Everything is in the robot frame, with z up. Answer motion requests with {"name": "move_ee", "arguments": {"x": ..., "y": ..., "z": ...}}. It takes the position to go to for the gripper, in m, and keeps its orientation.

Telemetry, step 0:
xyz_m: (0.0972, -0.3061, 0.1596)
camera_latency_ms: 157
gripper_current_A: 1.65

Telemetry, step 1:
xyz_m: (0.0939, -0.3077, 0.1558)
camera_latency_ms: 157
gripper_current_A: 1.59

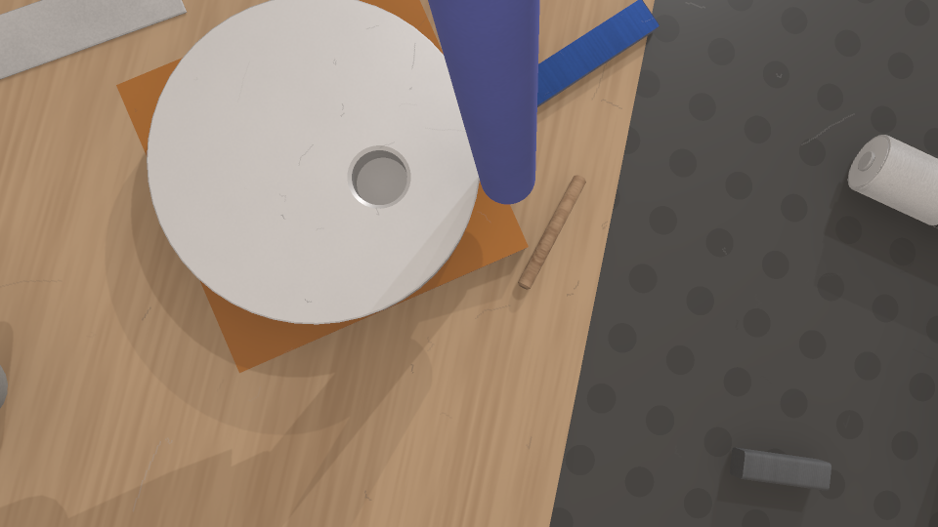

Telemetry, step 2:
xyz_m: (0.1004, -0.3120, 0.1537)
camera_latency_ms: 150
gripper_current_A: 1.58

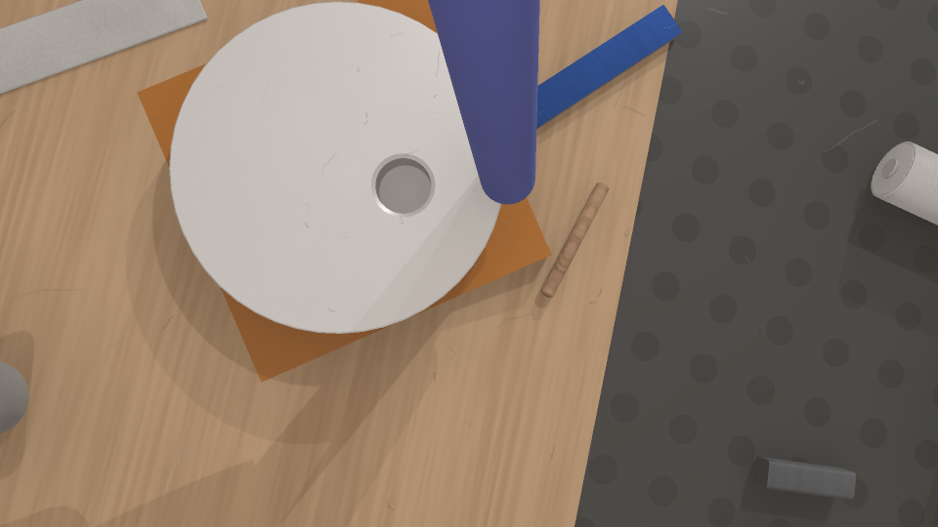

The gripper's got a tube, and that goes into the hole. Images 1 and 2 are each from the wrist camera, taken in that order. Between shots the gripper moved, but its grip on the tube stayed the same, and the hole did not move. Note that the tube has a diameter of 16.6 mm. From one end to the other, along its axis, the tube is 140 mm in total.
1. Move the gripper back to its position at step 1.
{"name": "move_ee", "arguments": {"x": 0.0939, "y": -0.3077, "z": 0.1558}}
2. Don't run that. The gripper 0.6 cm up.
{"name": "move_ee", "arguments": {"x": 0.1004, "y": -0.3120, "z": 0.1597}}
